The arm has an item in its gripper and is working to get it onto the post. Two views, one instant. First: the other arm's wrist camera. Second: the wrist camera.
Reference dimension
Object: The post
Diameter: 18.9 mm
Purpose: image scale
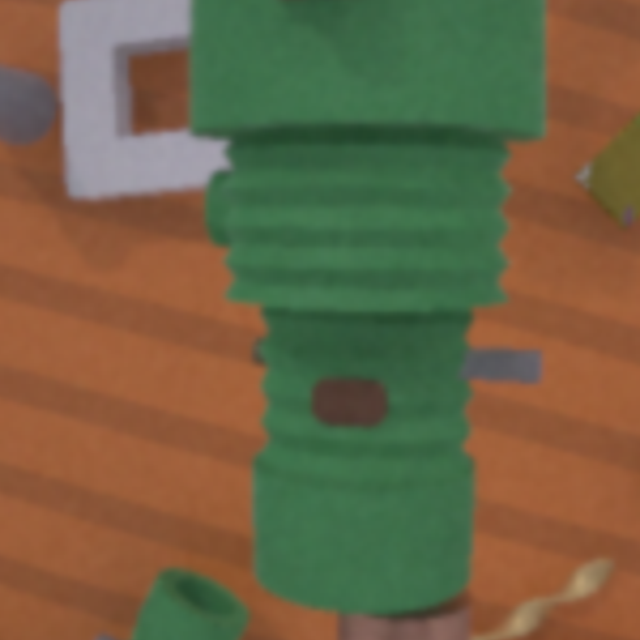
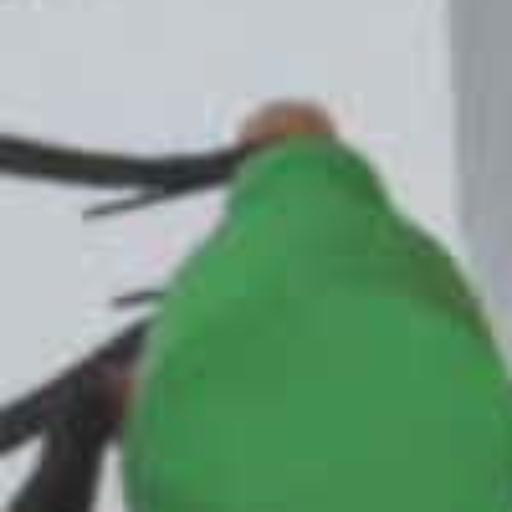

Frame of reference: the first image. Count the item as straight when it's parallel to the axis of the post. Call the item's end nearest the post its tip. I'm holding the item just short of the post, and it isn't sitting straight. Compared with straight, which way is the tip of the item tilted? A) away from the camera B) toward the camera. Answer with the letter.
A
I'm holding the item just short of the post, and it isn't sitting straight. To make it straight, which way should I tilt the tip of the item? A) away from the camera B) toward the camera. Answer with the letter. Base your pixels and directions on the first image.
B
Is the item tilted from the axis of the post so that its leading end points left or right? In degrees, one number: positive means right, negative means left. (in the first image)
-0.3
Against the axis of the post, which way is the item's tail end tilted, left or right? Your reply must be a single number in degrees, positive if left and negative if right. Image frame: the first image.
-0.3
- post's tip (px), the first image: (404, 595)
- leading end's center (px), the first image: (362, 571)
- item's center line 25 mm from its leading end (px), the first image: (365, 394)
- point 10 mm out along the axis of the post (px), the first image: (405, 526)
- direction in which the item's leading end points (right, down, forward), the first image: [-0.01, 0.97, 0.23]
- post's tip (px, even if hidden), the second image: (304, 242)
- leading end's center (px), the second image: (306, 216)
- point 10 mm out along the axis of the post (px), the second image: (307, 261)
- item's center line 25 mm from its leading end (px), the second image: (310, 267)
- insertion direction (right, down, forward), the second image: [0.02, -0.18, 0.98]
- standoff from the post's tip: 3 mm
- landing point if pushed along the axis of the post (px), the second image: (305, 211)
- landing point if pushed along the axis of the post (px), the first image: (362, 591)
